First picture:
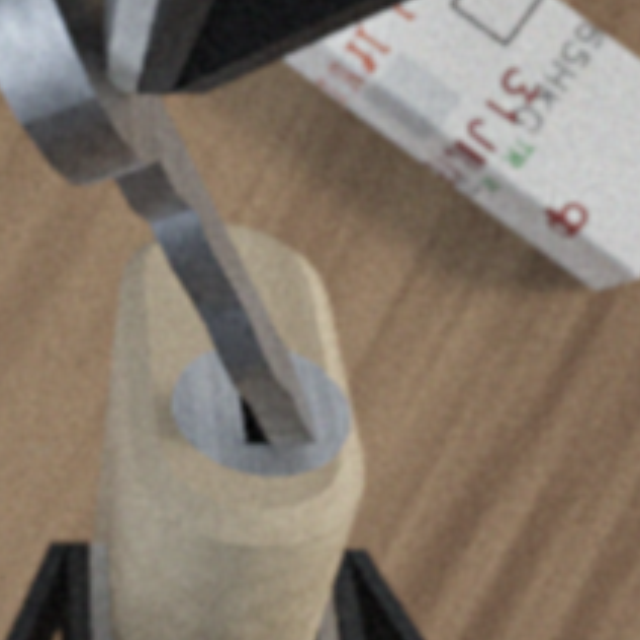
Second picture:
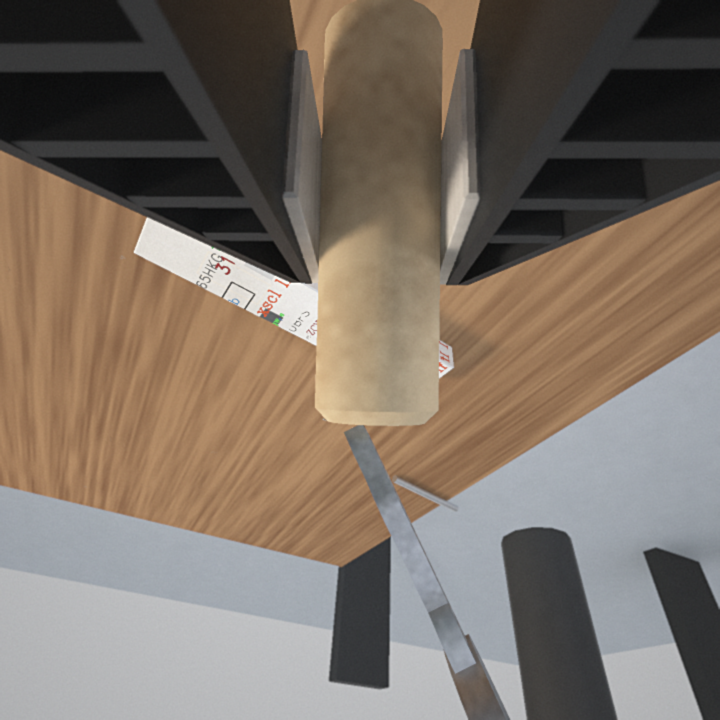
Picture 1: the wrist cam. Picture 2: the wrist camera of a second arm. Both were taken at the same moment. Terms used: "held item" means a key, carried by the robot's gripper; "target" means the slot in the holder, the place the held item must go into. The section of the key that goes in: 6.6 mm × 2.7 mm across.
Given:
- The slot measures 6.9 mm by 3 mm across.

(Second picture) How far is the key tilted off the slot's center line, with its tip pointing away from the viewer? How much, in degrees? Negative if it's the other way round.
+4
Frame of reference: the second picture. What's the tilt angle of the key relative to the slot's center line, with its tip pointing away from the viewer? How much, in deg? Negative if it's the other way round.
+4
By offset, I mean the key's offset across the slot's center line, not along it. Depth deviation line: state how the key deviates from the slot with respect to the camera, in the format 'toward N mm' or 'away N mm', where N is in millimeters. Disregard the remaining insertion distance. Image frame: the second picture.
toward 3.2 mm
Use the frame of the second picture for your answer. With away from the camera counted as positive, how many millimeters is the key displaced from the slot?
-3.2 mm
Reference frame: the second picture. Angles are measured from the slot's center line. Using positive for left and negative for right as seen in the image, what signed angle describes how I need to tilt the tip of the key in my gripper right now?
-27°
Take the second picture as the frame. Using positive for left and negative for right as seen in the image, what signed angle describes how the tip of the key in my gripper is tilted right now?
27°
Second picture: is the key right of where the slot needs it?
no
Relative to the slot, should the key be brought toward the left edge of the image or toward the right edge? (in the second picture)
It should be brought toward the right edge.
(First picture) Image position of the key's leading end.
(295, 435)
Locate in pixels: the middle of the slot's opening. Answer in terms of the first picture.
(261, 408)
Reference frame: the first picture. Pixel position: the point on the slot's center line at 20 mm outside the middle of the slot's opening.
(311, 184)
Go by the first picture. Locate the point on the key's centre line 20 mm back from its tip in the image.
(195, 246)
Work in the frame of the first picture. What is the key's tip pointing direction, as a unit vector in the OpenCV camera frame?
[0.44, 0.61, 0.66]
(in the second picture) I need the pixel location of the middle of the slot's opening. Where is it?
(368, 419)
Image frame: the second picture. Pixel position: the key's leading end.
(353, 427)
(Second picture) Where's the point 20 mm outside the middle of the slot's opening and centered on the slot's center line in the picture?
(365, 567)
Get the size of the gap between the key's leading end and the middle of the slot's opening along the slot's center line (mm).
0.8
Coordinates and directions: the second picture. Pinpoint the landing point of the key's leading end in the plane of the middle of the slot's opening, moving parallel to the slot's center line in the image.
(353, 421)
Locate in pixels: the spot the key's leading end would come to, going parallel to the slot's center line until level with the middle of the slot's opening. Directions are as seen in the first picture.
(293, 443)
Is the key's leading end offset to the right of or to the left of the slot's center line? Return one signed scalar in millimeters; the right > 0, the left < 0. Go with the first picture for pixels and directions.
+2.7
